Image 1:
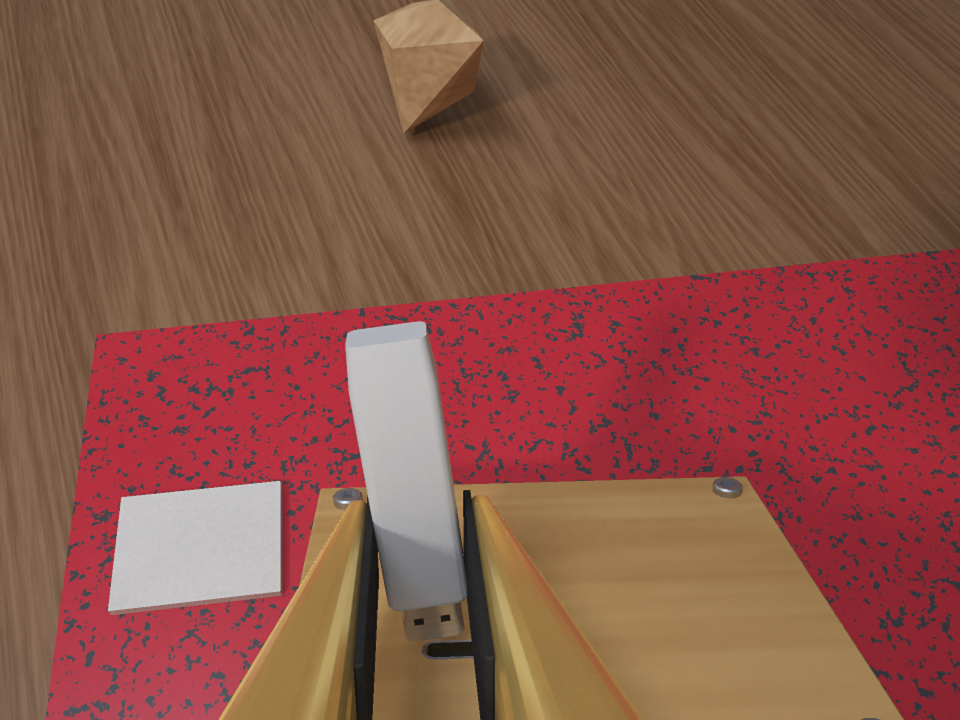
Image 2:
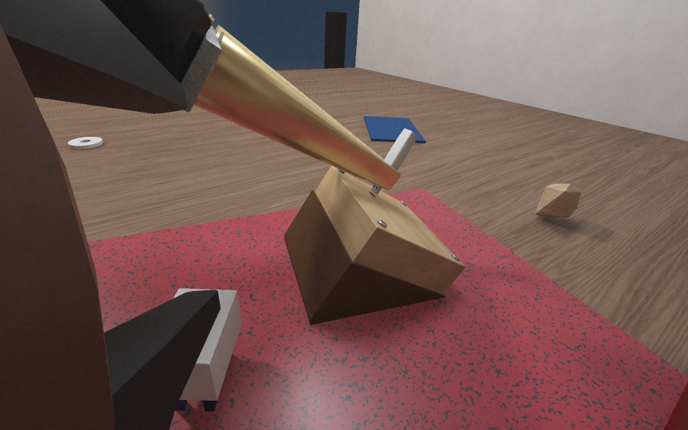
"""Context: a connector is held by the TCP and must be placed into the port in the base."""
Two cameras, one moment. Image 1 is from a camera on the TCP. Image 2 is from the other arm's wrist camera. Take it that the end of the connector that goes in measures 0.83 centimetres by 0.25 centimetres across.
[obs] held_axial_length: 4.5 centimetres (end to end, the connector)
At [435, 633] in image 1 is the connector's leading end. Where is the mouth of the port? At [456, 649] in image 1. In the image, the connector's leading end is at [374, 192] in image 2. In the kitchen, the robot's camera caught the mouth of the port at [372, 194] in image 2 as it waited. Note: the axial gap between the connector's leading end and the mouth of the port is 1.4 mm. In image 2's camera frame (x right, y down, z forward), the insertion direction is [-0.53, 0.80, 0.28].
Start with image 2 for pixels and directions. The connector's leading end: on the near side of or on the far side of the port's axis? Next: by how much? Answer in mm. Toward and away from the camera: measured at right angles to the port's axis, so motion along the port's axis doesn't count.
3.3 mm to the far side
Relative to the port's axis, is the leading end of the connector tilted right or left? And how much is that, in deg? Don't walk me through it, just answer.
3° right
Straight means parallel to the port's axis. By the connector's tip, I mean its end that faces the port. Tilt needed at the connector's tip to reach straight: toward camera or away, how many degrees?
Away, 6°
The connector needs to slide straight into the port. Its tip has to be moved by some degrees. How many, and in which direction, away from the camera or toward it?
6 degrees, away from the camera.
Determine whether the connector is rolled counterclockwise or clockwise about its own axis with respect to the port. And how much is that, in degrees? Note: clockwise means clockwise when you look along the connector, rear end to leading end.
2° counterclockwise
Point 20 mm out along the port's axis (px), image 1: [454, 525]
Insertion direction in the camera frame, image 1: [0.00, 0.92, 0.38]
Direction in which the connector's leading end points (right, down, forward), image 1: [0.11, 0.92, 0.37]
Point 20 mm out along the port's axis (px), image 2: [390, 169]
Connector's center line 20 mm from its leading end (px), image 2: [390, 165]
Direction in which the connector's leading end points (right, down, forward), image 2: [-0.51, 0.84, 0.18]
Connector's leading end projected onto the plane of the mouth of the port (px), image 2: [372, 193]
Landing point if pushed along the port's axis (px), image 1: [435, 642]
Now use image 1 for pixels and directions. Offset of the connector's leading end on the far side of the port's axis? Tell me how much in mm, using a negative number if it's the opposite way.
+1.7
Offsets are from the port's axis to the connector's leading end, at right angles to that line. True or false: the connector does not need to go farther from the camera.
True
